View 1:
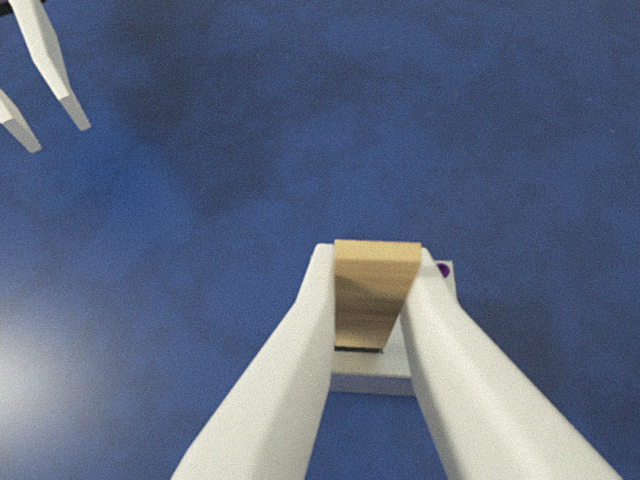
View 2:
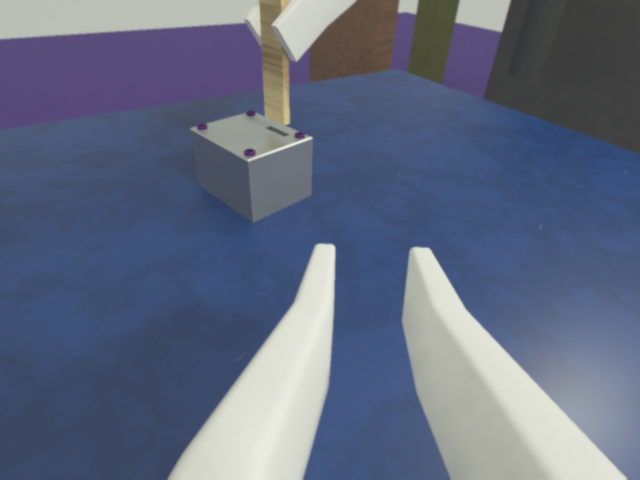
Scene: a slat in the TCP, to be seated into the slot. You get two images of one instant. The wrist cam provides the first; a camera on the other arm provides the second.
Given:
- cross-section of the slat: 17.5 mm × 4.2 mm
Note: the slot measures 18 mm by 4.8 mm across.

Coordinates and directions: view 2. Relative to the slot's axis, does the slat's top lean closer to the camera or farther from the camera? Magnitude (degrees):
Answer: 0°
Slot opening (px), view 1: (358, 345)
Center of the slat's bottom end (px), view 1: (359, 341)
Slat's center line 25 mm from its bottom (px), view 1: (364, 318)
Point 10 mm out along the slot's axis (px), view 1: (359, 338)
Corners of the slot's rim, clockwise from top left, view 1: (334, 338), (383, 340), (383, 353), (333, 351)
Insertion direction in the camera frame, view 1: [0.04, 0.50, 0.87]
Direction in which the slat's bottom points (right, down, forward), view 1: [0.03, 0.49, 0.87]
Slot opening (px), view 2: (277, 131)
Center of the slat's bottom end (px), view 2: (277, 120)
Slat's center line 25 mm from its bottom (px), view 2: (275, 76)
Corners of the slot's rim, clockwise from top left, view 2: (265, 127), (271, 126), (290, 134), (284, 136)
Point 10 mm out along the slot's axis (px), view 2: (276, 115)
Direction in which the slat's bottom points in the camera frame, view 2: [-0.03, 0.80, 0.60]
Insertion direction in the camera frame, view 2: [-0.03, 0.80, 0.60]
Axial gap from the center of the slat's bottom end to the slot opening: 6.6 mm
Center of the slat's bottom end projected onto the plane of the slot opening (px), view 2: (277, 131)
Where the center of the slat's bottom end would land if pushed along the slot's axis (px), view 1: (358, 345)
